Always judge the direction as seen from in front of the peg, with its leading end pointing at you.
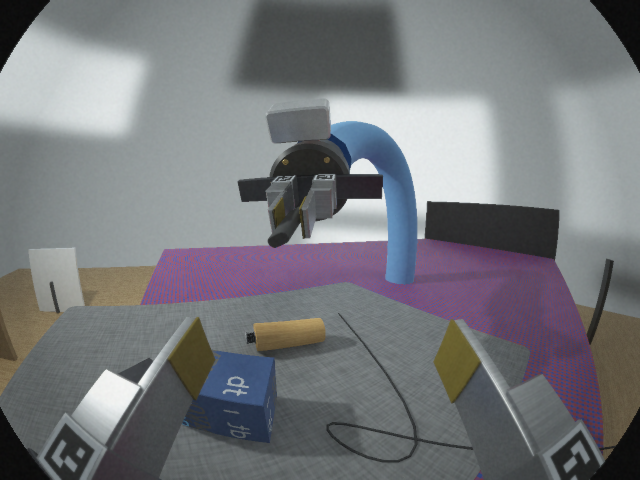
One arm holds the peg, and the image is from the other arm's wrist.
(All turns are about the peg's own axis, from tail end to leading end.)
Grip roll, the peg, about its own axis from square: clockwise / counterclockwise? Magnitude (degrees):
29 degrees counterclockwise
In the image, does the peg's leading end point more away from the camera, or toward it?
toward
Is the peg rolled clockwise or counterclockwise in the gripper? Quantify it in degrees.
29 degrees counterclockwise
